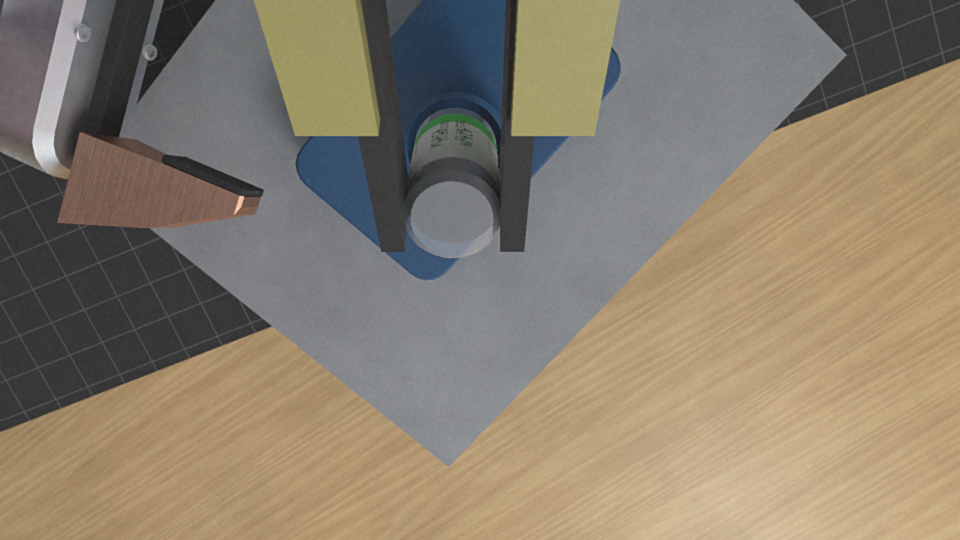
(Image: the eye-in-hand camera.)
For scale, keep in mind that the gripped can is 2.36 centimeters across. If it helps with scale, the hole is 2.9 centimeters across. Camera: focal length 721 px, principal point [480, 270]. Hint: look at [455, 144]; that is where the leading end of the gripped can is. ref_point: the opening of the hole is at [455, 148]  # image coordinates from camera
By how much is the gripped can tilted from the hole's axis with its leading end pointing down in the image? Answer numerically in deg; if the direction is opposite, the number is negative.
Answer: -18

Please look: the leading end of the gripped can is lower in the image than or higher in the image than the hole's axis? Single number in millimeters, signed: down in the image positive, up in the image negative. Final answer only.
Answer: -1.3

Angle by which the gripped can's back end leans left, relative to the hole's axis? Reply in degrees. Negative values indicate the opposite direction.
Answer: -1

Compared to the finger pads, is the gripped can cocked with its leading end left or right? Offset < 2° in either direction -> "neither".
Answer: neither

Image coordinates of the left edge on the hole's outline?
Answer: [407, 148]

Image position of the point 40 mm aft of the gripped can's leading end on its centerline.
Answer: [452, 205]

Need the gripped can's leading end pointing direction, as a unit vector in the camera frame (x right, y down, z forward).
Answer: [-0.01, -0.52, 0.85]

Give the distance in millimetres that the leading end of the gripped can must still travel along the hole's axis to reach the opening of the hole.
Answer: Unclear when looking along the axis: about 0 to 7 mm. A look from the side would help.

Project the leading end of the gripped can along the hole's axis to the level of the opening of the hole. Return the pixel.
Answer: [456, 143]

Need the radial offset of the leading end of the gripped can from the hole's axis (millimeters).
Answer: 1.3 mm
